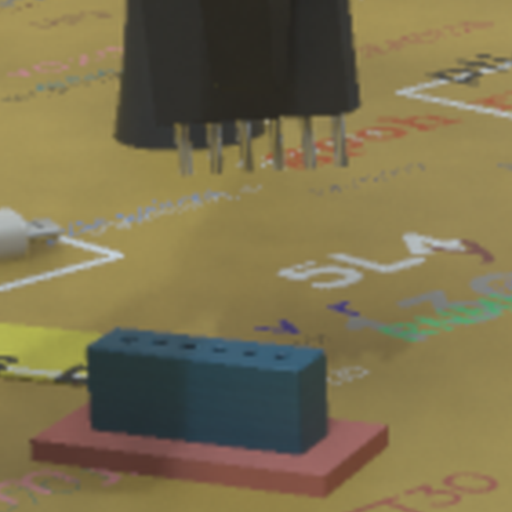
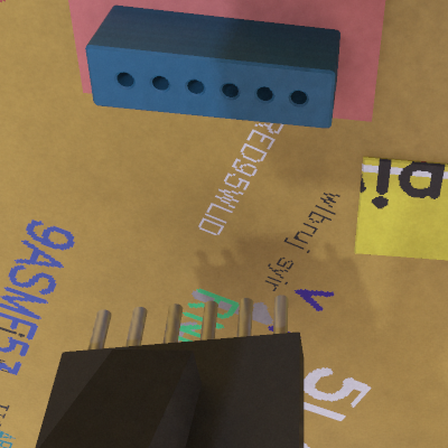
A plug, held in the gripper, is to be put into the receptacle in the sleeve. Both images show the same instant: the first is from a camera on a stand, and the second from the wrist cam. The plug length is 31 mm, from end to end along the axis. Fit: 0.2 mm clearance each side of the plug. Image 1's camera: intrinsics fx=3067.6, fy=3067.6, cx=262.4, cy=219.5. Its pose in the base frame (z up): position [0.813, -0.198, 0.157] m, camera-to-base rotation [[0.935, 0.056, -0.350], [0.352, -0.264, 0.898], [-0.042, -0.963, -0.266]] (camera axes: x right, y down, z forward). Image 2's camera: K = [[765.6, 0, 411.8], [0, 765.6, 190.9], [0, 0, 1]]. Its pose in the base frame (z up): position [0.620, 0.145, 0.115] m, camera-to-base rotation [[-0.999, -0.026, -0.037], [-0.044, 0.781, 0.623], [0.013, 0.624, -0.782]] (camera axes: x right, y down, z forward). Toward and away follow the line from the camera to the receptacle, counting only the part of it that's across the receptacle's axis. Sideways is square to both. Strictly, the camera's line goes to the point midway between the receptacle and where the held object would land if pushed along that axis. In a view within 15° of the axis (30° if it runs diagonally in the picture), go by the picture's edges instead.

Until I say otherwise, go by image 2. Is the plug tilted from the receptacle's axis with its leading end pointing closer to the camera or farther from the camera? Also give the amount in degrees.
closer, 1.2°
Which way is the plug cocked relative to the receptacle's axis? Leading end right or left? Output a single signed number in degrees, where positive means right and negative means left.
-6.2
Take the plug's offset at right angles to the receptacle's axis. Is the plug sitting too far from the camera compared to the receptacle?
Yes
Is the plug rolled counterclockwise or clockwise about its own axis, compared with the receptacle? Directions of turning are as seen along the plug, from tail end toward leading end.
counterclockwise
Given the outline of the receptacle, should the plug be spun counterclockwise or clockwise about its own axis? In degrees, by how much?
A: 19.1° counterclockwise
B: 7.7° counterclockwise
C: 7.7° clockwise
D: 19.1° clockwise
C
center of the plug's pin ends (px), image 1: (264,170)
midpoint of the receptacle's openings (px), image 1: (204,347)
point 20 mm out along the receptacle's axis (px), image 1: (198,218)
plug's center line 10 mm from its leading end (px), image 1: (256,106)
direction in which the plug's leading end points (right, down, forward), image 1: [0.11, 0.98, 0.18]
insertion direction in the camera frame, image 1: [0.04, 0.96, 0.27]
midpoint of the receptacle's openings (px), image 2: (212,89)
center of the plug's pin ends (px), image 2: (193,306)
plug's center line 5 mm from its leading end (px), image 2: (189,334)
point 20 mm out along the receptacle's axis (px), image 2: (182,171)
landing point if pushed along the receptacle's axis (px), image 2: (220,212)
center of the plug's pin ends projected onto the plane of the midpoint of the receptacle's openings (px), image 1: (269,302)
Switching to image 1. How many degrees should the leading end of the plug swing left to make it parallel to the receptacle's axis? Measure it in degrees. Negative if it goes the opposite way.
+3.8
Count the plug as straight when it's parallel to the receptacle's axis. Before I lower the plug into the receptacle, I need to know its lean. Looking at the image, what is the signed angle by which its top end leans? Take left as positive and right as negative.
3.8°
